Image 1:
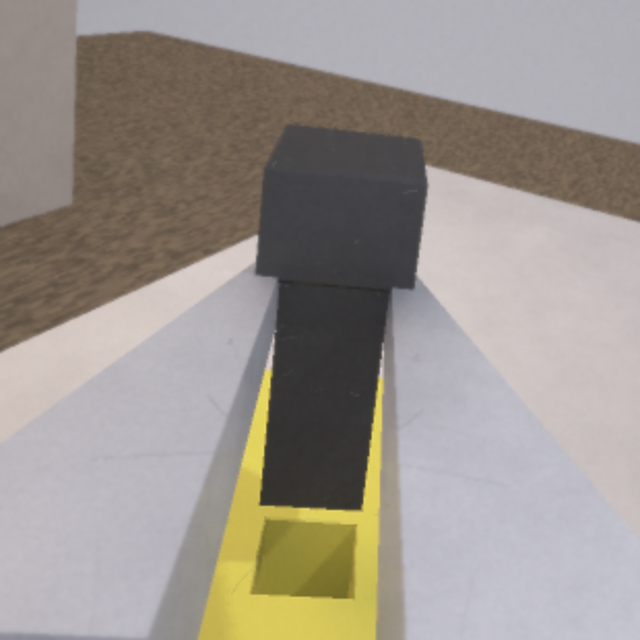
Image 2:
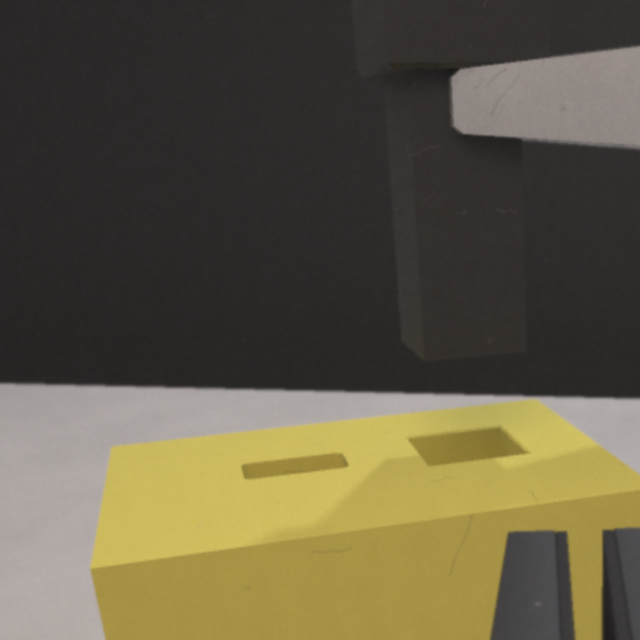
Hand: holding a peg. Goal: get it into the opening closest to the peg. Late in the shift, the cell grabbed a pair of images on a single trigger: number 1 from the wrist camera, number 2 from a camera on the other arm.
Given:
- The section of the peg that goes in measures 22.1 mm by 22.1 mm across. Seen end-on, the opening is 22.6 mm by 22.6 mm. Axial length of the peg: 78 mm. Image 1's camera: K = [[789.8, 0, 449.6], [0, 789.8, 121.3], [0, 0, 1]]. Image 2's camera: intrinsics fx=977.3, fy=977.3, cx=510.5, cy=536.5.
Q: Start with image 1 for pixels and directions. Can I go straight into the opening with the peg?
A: Yes. It's lined up and straight, so slide it straight in.
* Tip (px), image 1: x=315, y=473
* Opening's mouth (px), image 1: x=307, y=555
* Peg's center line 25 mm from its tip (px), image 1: x=326, y=377
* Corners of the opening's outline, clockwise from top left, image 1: x=266, y=517, x=356, y=523, x=353, y=597, x=250, y=592
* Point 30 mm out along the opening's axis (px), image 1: x=319, y=445
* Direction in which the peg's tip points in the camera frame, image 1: [-0.13, 0.96, 0.23]
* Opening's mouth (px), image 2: x=466, y=444
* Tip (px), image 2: x=462, y=346
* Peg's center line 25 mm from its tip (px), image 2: x=456, y=226
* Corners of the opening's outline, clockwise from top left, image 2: x=406, y=436, x=498, y=425, x=529, y=452, x=429, y=465
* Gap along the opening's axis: 22.6 mm
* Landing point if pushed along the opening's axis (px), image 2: x=466, y=444
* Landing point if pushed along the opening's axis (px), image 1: x=306, y=555
